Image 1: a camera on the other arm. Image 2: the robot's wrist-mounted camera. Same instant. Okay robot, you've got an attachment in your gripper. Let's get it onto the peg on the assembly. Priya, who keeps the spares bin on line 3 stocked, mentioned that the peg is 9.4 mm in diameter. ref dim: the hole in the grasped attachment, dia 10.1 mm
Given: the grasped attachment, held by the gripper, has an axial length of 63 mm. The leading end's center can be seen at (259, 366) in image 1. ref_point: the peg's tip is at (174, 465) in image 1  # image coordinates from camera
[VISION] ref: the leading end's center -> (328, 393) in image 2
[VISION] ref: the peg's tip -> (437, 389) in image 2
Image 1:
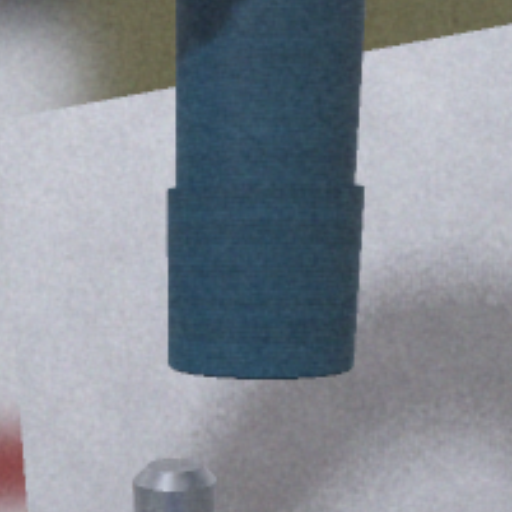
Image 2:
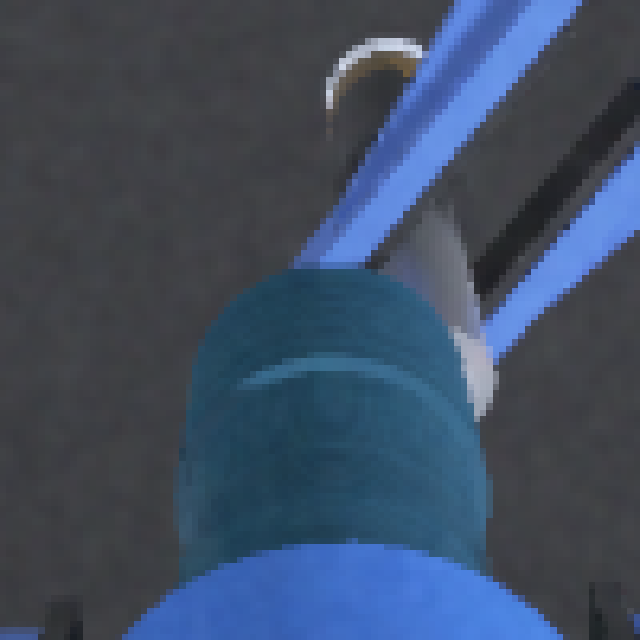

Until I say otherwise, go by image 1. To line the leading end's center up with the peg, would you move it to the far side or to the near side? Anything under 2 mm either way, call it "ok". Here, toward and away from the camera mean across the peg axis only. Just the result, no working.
Near side

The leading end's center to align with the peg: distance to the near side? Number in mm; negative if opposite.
2.7
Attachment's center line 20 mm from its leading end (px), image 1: (264, 170)
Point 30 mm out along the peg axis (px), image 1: (173, 174)
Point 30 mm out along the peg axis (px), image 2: (468, 569)
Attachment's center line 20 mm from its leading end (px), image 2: (332, 515)
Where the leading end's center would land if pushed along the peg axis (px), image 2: (327, 341)
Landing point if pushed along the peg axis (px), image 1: (257, 459)
